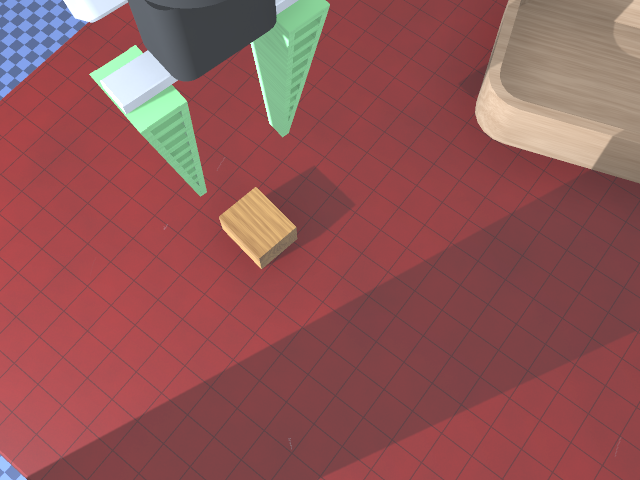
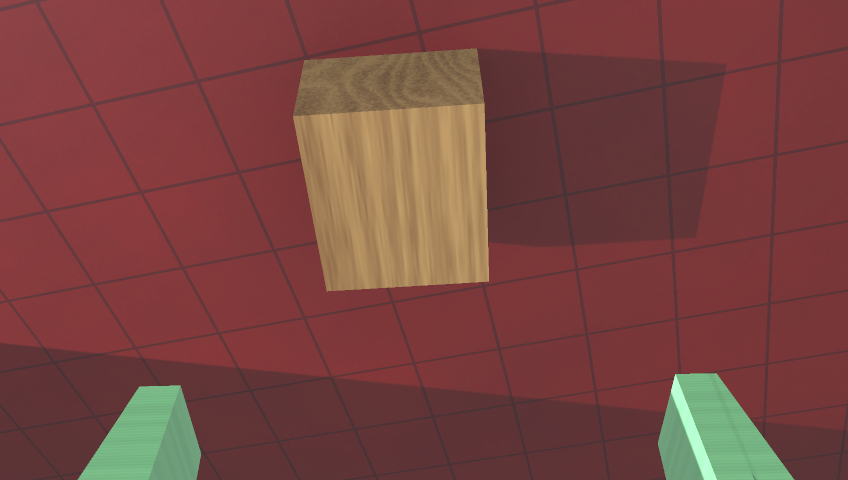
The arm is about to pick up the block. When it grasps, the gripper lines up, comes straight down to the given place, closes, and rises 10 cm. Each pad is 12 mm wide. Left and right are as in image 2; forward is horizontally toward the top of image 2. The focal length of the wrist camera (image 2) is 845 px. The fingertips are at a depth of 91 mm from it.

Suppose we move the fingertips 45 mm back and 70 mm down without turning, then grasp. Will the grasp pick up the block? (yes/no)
no

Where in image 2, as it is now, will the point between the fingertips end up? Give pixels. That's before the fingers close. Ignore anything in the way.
[420, 284]

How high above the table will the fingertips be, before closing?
4 mm

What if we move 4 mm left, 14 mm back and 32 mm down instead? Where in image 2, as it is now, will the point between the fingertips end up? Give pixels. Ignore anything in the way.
[397, 303]

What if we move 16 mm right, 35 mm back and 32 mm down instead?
[520, 397]

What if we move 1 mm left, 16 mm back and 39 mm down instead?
[414, 281]

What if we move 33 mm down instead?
[424, 224]

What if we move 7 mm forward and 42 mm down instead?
[423, 142]
